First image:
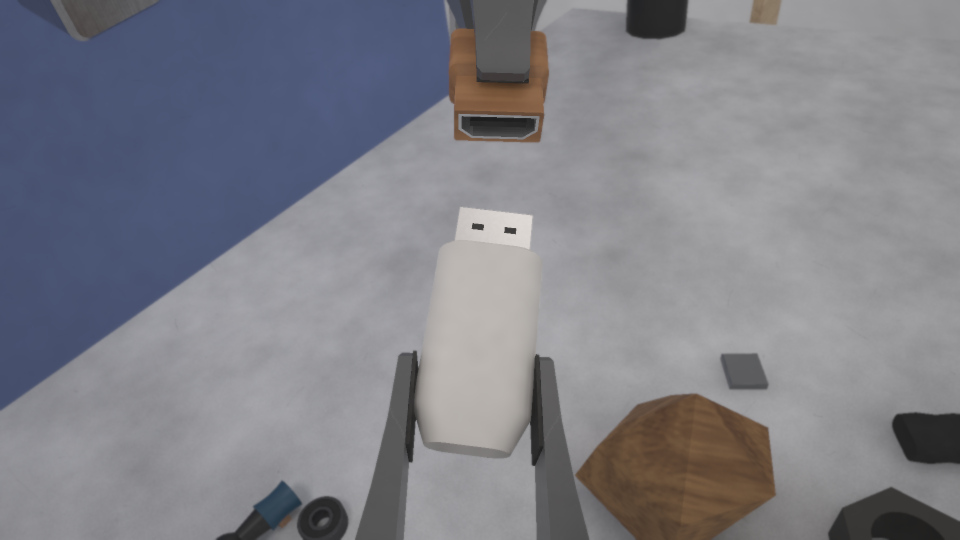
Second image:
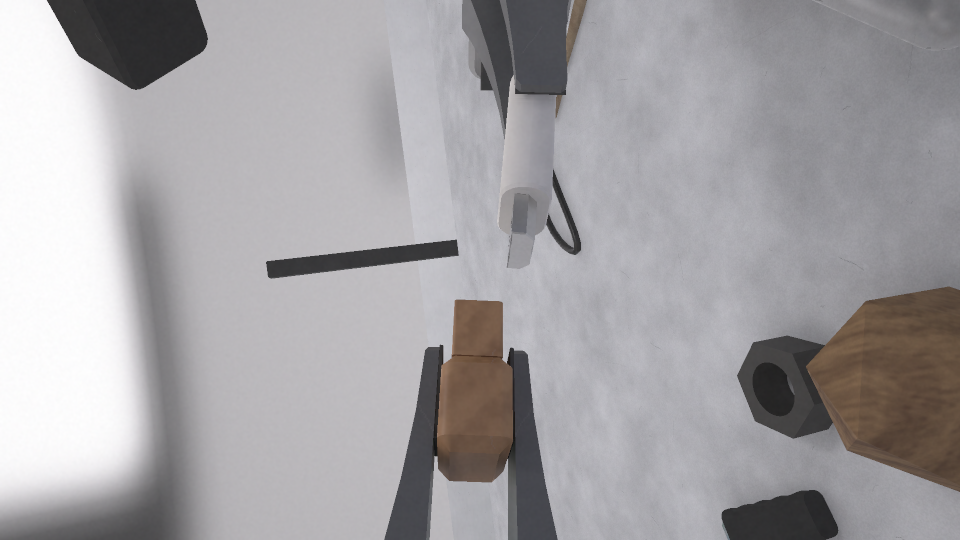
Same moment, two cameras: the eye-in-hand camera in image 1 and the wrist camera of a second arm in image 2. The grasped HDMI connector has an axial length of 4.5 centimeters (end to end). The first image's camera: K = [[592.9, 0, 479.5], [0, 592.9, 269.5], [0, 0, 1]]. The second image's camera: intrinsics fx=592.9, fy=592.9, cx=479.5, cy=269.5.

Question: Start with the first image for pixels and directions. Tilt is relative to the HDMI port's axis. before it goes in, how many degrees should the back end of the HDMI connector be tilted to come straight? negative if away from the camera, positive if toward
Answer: +3°
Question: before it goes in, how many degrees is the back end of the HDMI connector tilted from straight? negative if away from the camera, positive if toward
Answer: -3°
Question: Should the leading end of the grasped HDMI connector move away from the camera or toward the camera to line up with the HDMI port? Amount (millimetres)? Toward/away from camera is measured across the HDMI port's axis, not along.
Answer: 8.1 mm toward
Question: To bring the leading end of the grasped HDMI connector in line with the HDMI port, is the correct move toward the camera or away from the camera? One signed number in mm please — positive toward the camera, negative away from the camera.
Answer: 8.1
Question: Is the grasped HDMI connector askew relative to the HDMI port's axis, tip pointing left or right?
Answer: right
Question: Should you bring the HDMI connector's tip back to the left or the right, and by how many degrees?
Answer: The left, 6°
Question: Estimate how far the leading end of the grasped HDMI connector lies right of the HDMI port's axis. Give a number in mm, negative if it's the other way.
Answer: -0.6
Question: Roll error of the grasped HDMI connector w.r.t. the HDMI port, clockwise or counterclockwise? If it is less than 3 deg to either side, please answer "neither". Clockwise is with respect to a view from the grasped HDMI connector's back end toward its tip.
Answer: neither
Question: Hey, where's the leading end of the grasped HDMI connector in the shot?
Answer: (495, 216)
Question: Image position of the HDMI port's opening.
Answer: (498, 126)
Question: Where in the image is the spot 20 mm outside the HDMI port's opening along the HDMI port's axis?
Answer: (498, 205)
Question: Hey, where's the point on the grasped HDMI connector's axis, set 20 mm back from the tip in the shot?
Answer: (484, 308)
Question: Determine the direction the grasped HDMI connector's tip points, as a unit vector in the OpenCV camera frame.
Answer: [0.11, -0.87, 0.48]
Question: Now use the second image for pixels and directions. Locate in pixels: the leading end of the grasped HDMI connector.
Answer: (520, 252)
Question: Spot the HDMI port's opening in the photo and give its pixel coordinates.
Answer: (476, 325)
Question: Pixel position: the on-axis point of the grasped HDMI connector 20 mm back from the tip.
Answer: (526, 169)
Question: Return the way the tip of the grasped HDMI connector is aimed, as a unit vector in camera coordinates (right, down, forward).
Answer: [-0.09, 0.88, -0.46]
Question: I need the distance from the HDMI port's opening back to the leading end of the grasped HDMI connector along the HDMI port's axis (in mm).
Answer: 16.2
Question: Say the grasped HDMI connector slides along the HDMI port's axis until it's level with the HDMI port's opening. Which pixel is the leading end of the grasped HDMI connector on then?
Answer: (521, 326)
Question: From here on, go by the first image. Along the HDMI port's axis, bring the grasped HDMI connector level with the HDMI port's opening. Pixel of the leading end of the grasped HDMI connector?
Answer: (495, 155)
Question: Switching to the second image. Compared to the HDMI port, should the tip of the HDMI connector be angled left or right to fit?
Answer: Right.
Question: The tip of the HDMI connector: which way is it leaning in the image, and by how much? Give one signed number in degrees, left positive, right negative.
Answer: 4°
